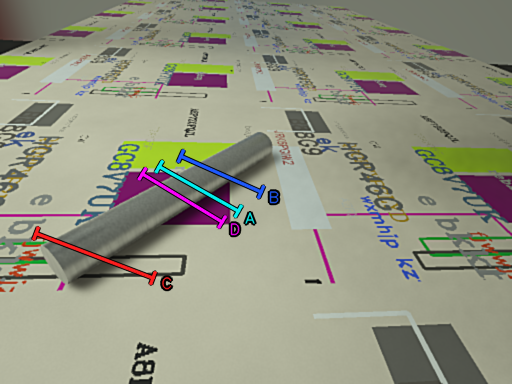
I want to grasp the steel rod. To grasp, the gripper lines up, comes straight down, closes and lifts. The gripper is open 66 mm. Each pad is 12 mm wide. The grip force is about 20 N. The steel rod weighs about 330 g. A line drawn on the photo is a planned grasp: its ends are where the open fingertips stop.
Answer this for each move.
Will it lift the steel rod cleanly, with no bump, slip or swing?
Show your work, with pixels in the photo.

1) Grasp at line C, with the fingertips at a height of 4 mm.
Open fingertips: (35, 233) and (152, 278)
Way in: clear.
The fingers overlap it by 15 mm from their tips.
Width at the pads: 22 mm
Once gripped, the pads press on it about 15° from head-on.
Weight: about 330 g
Center of mass: (186, 188), 59 mm horizontally from the middle of where it's gripped
That's more twist than the pads can resist.
Answer: No
